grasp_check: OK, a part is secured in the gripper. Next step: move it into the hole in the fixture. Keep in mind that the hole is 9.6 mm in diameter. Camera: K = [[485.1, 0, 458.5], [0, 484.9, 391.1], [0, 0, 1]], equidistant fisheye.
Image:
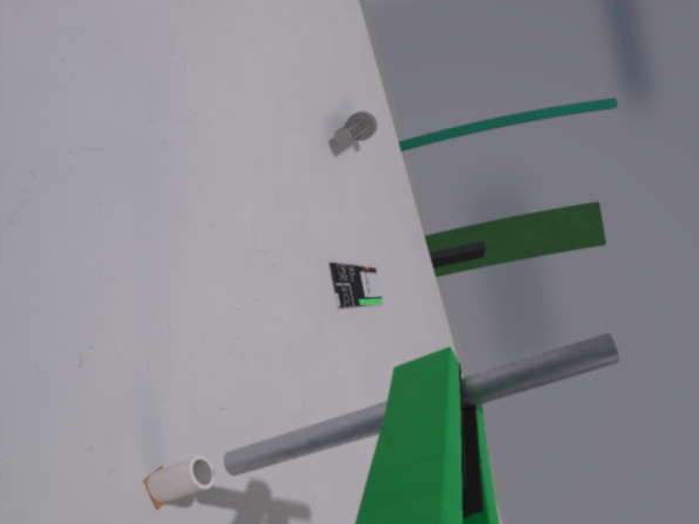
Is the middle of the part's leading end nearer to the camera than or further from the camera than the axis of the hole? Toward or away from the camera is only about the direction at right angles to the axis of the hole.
Further
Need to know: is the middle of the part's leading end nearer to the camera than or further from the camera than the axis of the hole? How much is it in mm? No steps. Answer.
Further, 3.9 mm
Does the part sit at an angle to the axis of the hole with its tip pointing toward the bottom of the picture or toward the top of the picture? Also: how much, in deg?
Up, 2°
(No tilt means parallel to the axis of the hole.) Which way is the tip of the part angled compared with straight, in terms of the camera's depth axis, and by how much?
Toward the camera, 3°
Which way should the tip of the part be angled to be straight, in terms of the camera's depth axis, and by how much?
Away from the camera, 3°
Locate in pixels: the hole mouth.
[202, 471]
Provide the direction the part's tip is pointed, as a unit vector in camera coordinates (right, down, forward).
[-0.94, 0.29, 0.19]
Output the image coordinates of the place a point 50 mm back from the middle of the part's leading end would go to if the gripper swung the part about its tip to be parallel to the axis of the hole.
[346, 424]
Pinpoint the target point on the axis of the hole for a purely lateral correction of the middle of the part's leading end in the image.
[224, 464]
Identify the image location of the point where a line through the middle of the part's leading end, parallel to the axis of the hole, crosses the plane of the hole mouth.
[210, 471]
